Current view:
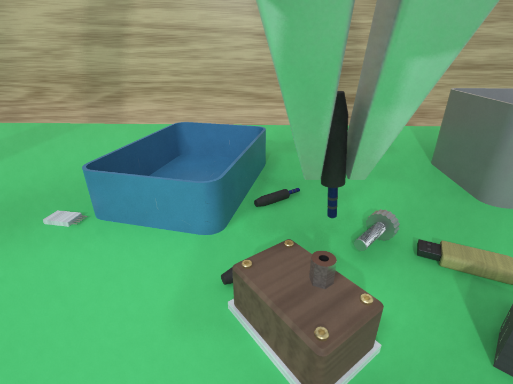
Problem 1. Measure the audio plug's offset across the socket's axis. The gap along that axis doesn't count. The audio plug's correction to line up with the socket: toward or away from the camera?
Toward
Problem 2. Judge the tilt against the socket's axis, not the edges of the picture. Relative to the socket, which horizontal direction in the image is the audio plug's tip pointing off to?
Right
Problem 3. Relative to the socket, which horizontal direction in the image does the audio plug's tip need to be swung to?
Left
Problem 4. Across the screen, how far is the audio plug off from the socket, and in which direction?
1.1 mm to the right
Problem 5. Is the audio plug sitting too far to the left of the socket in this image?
No
